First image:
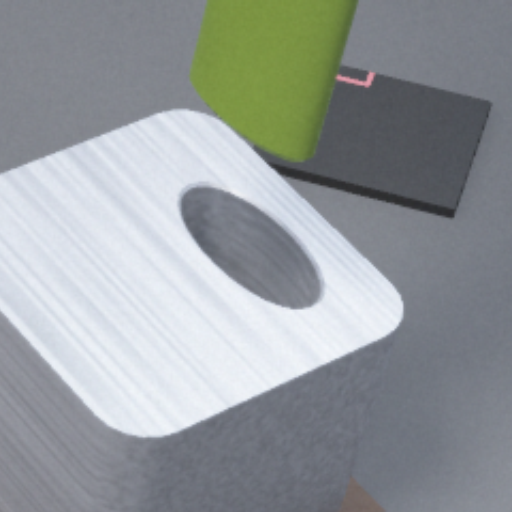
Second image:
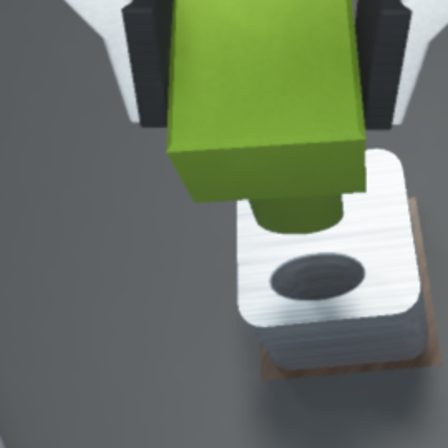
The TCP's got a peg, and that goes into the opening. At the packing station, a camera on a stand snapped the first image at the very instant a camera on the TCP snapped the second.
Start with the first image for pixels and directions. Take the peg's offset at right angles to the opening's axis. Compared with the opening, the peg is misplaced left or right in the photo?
Left
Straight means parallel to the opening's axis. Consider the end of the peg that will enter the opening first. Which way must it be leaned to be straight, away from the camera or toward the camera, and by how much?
Away from the camera, 10°
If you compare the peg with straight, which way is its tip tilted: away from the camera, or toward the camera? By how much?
Toward the camera, 10 degrees
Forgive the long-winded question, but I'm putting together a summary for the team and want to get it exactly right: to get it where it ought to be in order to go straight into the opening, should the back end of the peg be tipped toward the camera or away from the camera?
Toward
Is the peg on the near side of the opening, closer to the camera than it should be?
Yes
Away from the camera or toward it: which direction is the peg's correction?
Away from the camera.
